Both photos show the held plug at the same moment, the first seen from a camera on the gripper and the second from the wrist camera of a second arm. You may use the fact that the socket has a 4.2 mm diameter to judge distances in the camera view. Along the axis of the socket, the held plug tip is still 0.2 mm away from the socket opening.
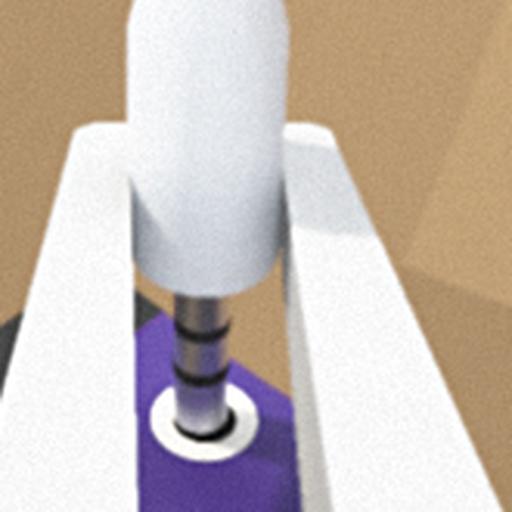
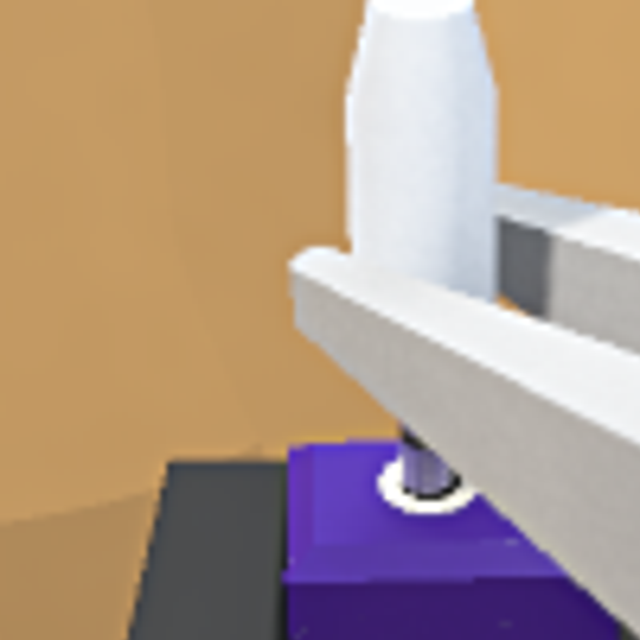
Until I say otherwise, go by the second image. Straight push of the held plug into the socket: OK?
Yes. It's lined up and straight, so push it straight in.
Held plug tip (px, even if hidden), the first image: (199, 417)
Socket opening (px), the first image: (204, 419)
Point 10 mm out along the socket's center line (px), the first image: (207, 297)
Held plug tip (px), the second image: (426, 483)
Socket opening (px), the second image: (429, 482)
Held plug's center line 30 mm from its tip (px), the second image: (421, 95)
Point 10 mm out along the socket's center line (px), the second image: (428, 363)
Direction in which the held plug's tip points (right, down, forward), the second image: [0.01, 0.82, 0.58]
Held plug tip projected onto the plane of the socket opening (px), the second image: (426, 484)
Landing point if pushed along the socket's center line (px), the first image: (199, 419)
